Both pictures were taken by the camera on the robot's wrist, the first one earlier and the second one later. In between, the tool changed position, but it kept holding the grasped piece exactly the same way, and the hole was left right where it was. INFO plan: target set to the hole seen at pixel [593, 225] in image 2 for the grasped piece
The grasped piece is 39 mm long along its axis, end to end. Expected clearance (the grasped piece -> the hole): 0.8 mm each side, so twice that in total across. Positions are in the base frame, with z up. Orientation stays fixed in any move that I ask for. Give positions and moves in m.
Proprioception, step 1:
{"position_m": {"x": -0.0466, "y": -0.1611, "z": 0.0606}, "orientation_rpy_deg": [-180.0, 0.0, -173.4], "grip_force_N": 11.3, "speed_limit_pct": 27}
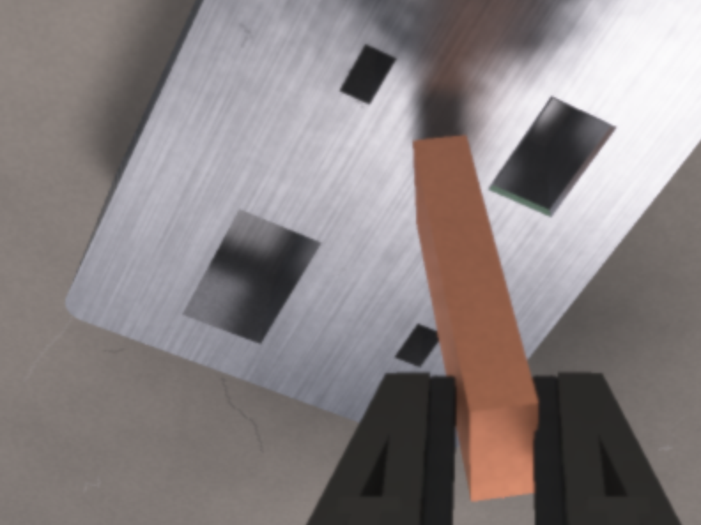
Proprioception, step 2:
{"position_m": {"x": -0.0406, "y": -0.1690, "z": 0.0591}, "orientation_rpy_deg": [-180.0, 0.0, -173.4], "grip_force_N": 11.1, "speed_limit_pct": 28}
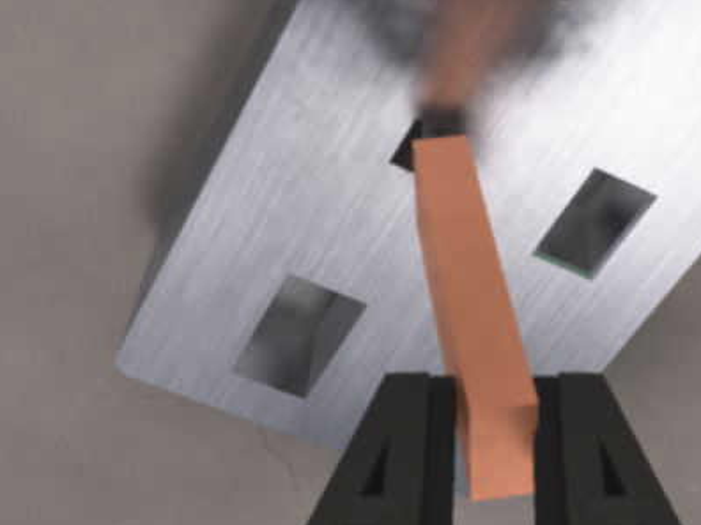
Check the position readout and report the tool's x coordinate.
-0.0406 m
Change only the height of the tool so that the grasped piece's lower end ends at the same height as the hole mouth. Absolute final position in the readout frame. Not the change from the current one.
{"x": -0.0406, "y": -0.1690, "z": 0.0560}
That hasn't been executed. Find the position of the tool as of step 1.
{"x": -0.0466, "y": -0.1611, "z": 0.0606}
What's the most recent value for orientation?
[-180.0, 0.0, -173.4]
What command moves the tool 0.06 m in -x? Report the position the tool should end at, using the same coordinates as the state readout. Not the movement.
{"x": -0.1006, "y": -0.1690, "z": 0.0591}
